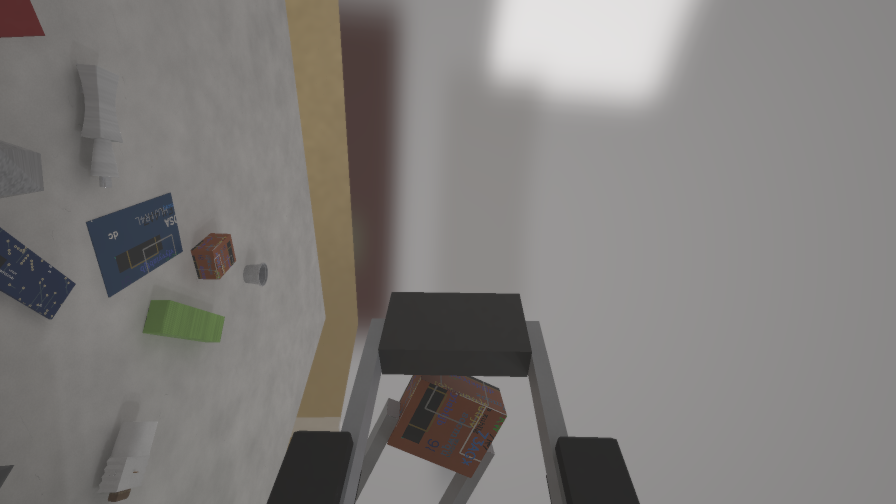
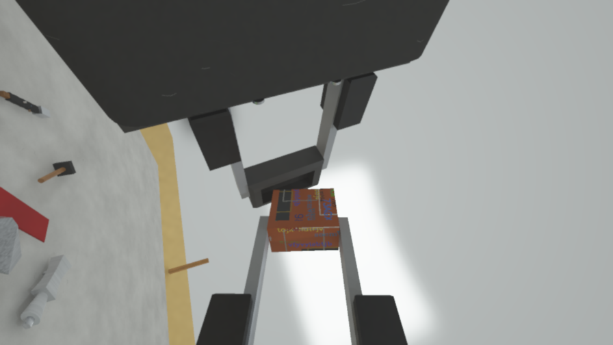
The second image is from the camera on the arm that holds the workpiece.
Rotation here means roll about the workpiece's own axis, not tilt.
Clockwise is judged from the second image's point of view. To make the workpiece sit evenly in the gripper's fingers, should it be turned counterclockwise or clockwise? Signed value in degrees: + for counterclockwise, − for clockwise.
-3
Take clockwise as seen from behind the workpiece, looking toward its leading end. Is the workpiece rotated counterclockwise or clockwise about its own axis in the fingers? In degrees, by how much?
counterclockwise, 3 deg
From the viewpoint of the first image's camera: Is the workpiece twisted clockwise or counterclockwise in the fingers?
clockwise
